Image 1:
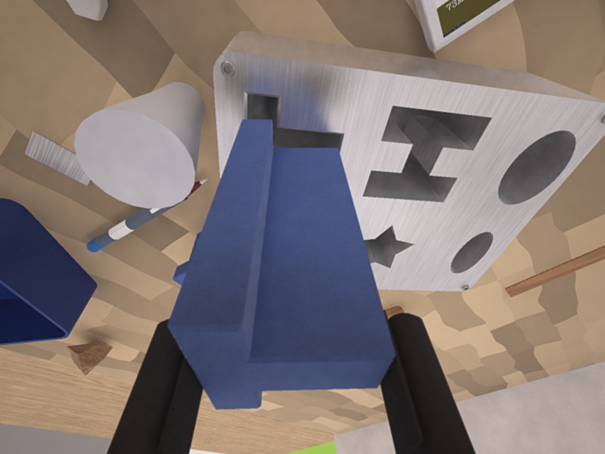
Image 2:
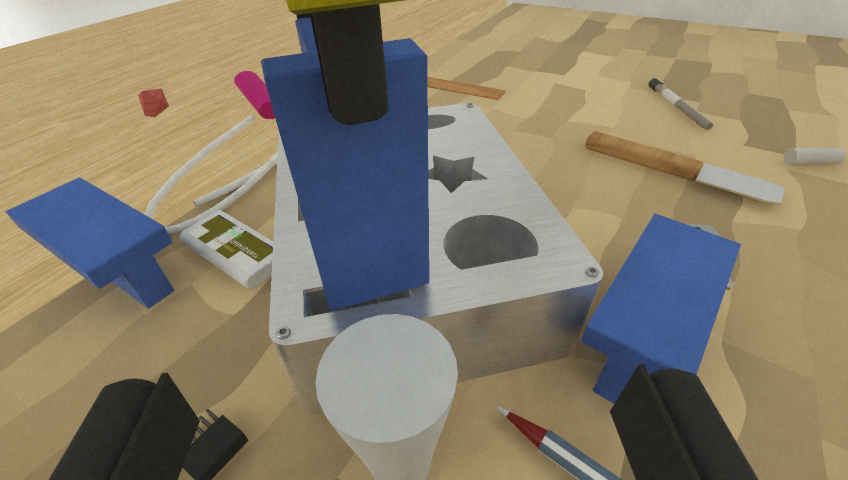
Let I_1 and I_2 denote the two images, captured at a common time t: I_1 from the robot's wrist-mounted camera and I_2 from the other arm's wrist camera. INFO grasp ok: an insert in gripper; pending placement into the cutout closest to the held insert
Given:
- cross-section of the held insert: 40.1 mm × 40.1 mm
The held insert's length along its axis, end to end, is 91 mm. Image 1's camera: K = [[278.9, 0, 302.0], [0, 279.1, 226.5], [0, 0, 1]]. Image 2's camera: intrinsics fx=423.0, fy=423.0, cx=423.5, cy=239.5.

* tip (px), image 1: [292, 163]
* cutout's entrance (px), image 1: [293, 148]
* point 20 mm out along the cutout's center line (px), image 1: [295, 171]
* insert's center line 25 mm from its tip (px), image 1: [292, 195]
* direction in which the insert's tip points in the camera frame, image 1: [-0.03, -0.66, 0.75]
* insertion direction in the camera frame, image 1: [-0.07, -0.66, 0.75]
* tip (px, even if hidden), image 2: [368, 262]
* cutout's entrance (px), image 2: [353, 268]
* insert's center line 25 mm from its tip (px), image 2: [361, 218]
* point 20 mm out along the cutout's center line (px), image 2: [346, 233]
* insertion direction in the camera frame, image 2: [0.02, 0.74, 0.67]
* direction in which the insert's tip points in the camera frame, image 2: [0.02, 0.72, 0.70]
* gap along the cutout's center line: 1.6 mm
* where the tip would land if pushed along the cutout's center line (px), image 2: [369, 265]
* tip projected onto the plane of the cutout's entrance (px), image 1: [292, 162]

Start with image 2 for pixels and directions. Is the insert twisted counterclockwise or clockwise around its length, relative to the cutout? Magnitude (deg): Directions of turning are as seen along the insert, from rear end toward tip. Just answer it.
6.4 degrees counterclockwise

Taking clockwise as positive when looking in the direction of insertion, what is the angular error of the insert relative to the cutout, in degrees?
-6.4°

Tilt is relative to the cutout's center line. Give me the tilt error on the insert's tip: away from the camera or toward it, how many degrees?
Away from the camera, 2.2°

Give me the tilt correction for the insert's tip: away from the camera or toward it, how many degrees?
Toward the camera, 2.2°

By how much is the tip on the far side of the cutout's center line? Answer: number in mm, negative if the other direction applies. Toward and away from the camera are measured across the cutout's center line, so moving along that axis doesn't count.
+0.2
